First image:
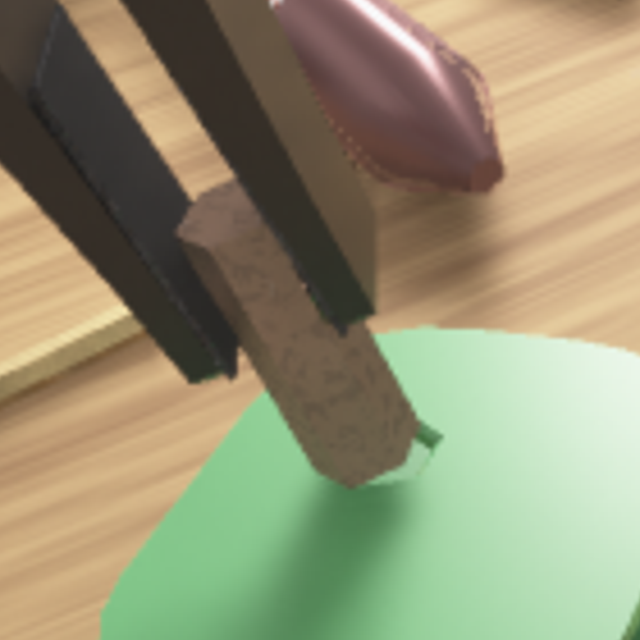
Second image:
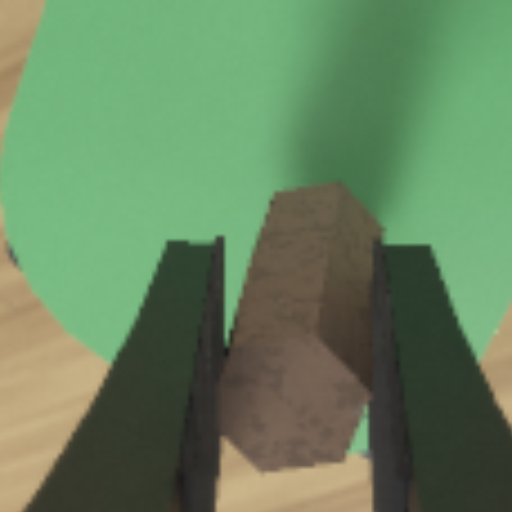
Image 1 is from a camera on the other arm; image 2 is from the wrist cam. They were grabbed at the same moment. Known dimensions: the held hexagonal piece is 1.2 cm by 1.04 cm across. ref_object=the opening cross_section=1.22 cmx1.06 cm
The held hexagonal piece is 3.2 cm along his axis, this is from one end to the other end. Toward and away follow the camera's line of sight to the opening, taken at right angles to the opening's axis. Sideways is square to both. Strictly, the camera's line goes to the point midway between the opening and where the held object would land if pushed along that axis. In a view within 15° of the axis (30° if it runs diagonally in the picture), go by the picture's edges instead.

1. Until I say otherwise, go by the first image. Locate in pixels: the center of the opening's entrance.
(378, 448)
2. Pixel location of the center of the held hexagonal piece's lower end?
(368, 447)
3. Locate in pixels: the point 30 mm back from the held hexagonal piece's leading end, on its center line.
(242, 227)
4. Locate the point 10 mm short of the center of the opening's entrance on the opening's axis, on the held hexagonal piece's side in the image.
(365, 370)
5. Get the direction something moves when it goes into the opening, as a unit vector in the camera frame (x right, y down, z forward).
[0.14, 0.92, 0.36]
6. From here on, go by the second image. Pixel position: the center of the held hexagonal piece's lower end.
(318, 239)
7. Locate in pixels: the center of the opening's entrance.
(322, 260)
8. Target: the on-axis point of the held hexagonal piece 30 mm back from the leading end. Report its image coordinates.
(290, 391)
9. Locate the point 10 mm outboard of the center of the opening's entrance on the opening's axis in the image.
(283, 308)
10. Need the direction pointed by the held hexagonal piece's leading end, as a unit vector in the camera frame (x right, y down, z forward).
[0.07, -0.15, 0.99]
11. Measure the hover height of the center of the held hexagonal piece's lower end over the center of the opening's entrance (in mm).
3 mm
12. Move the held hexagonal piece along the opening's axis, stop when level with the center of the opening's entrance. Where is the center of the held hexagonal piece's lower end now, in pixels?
(329, 227)
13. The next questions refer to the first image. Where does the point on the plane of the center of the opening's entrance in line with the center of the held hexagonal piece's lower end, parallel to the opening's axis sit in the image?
(371, 468)
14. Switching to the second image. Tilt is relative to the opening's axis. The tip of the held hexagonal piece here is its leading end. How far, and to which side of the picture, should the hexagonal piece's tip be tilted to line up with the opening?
10.6° to the right
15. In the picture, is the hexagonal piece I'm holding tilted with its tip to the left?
Yes
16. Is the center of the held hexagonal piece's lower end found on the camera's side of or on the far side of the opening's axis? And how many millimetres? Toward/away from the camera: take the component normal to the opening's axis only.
camera's side, 3 mm
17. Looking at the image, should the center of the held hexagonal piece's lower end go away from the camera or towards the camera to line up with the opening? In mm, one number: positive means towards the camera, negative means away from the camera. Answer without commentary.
-3
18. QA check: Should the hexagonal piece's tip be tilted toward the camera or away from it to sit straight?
The tip should be tilted 12.3° toward the camera.
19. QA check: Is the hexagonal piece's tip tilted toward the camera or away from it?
The tip is tilted 12.3° away from the camera.
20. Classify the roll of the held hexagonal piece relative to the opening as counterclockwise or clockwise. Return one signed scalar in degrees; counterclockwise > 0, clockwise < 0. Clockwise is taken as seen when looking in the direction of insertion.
3.3
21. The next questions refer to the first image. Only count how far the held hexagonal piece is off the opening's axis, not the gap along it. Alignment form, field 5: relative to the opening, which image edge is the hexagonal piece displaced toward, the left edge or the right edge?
Left edge
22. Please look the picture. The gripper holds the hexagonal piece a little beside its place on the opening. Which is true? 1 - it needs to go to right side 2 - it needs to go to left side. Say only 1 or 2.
1
